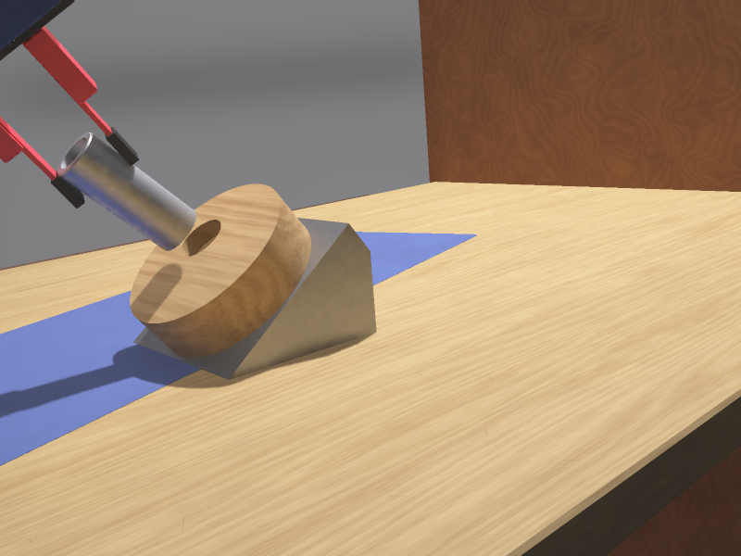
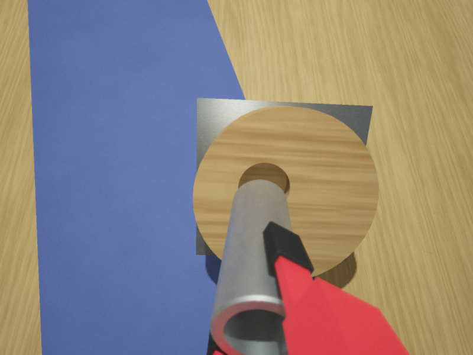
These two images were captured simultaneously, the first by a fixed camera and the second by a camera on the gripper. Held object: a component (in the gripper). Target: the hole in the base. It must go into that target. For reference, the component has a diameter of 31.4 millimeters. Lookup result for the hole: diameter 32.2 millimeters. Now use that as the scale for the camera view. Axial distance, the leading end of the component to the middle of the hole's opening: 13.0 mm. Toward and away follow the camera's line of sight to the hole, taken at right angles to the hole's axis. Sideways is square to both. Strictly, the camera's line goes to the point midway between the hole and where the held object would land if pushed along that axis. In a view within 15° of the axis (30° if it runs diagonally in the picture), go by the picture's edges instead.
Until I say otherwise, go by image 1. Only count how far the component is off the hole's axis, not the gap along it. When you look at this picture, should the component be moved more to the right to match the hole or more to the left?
right

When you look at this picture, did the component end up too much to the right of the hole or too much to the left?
left

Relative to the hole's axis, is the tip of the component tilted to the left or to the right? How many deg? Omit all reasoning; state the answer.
Right, 10°

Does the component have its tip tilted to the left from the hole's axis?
No
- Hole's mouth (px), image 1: (200, 238)
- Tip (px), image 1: (179, 230)
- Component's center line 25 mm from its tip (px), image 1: (148, 207)
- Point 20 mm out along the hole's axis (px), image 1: (180, 216)
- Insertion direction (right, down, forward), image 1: [0.52, 0.65, 0.56]
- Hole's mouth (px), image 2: (264, 188)
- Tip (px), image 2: (259, 204)
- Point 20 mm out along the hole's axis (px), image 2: (267, 199)
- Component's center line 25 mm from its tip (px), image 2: (259, 229)
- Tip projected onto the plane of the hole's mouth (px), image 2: (258, 196)
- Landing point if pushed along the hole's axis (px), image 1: (192, 244)
